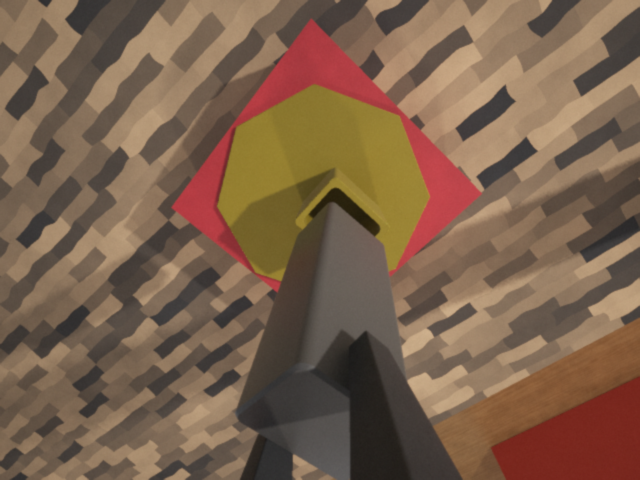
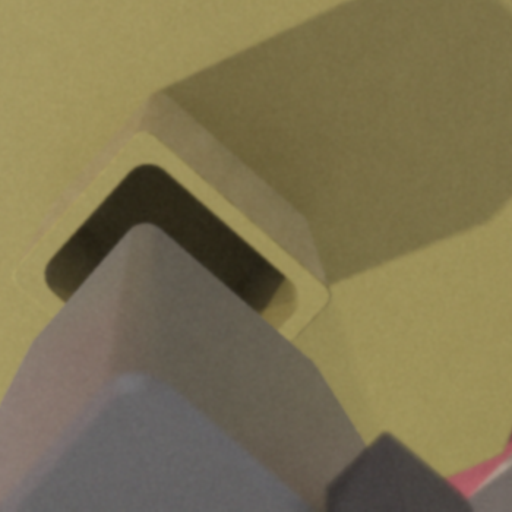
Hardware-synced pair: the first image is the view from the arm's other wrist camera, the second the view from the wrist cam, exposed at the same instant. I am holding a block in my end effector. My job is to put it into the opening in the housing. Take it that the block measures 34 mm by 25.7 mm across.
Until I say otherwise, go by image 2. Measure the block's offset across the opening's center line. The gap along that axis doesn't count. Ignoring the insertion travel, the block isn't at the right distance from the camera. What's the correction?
Bring it closer to the camera.
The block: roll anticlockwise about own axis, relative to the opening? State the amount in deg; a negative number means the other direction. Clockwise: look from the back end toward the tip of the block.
1
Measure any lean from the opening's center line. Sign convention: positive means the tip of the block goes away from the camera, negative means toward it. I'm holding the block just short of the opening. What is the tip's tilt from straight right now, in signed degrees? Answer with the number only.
9
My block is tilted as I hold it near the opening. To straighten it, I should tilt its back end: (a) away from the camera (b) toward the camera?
a
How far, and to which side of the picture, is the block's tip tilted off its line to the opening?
2° to the left
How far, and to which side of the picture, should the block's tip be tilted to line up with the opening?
2° to the right
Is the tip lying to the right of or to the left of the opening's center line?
Right
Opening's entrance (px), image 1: [342, 225]
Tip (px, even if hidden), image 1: [340, 242]
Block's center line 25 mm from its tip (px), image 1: [337, 271]
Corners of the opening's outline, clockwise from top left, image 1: [335, 184], [383, 228], [348, 262], [301, 221]
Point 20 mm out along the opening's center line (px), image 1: [342, 236]
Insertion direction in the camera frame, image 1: [0.06, -0.33, 0.94]
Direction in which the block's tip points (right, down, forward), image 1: [0.11, -0.46, 0.88]
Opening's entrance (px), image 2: [171, 286]
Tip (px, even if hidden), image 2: [174, 364]
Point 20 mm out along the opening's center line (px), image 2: [167, 327]
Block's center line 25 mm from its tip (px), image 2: [178, 413]
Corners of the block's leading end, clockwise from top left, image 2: [144, 222], [319, 374], [205, 506], [28, 354]
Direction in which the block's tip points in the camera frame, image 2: [-0.05, -0.01, 1.00]
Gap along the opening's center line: 31.6 mm
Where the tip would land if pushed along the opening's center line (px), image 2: [180, 293]
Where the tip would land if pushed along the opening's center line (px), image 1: [339, 223]
